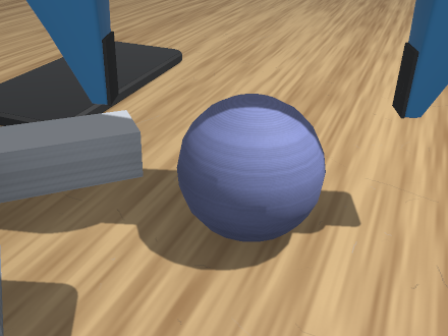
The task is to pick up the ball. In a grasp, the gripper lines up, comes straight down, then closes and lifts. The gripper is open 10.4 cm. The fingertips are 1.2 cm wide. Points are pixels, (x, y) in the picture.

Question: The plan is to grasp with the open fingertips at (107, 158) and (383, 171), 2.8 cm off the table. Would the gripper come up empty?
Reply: No.
